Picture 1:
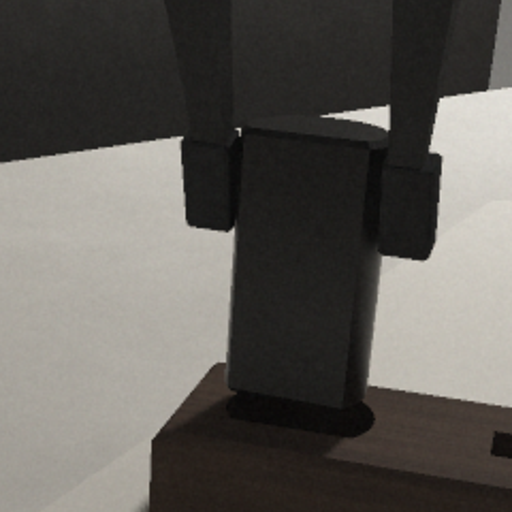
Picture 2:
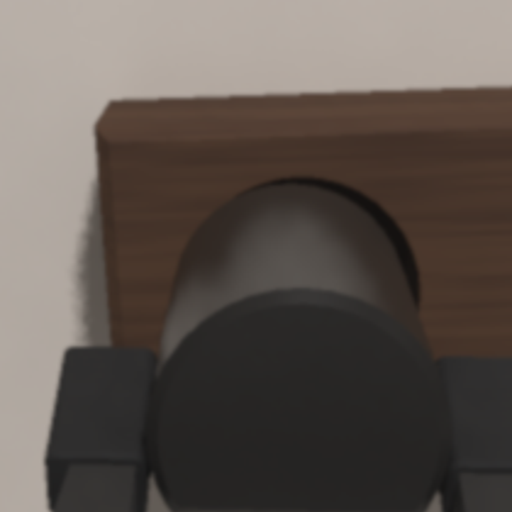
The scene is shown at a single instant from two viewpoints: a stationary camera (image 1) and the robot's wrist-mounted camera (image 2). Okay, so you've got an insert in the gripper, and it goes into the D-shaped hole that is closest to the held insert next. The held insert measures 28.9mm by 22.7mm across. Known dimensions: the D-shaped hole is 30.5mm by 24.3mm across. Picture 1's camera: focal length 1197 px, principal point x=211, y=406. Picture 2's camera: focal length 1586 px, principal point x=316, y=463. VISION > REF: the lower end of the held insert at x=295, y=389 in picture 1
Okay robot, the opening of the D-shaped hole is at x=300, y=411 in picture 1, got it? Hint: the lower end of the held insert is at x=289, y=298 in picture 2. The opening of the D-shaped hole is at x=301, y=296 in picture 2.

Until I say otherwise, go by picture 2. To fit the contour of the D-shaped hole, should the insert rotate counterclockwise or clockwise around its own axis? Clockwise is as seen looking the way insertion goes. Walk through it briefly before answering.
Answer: Across its tip, its midline runs from x=183, y=295 to x=394, y=301
Matched to the D-shaped hole, that would run from x=183, y=302 to x=394, y=294
So it's rolled about 4° clockwise
=> counterclockwise
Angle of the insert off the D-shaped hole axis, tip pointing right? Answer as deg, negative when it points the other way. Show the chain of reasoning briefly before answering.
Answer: Tip at x=289, y=298
50 mm back along its center line: x=298, y=431
If it were straight, that would be at x=298, y=431
The difference has a component of 0.0 px left
At about 10.5 px/mm, that's 0.0 / 10.5 = 0.0 mm
Its back end leans asin(0.0 / 50) = 0° that way
=> 0
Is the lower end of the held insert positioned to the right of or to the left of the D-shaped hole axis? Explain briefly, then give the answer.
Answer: Tip at x=289, y=298, D-shaped hole at x=301, y=296
Gap along the axis ≈ 4.3 mm
Pushed straight in, it lands at x=288, y=289
Its miss has a component of 13.1 px left
Scale that way ≈ 7.85 px/mm
Offset = 13.1 / 7.85 = 1.7 mm
=> left
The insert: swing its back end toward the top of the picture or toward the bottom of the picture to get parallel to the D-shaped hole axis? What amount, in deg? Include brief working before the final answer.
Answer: Tip at x=289, y=298
50 mm back along its center line: x=298, y=431
If it were straight, that would be at x=298, y=431
The difference has a component of 0.0 px toward the top of the picture
At about 9.9 px/mm, that's 0.0 / 9.9 = 0.0 mm
Its back end leans asin(0.0 / 50) = 0° that way
=> 0 deg
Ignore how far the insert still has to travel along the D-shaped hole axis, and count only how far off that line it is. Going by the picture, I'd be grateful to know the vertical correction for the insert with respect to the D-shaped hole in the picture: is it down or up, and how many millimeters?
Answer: Down, 0.9 mm
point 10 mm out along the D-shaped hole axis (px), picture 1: x=304, y=366
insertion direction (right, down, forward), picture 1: [-0.05, 0.92, 0.39]
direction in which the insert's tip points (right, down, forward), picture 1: [-0.05, 0.92, 0.39]
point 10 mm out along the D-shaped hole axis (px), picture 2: x=303, y=316
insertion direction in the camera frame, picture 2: [-0.04, -0.35, 0.94]
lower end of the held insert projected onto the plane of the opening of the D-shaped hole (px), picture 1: x=293, y=408
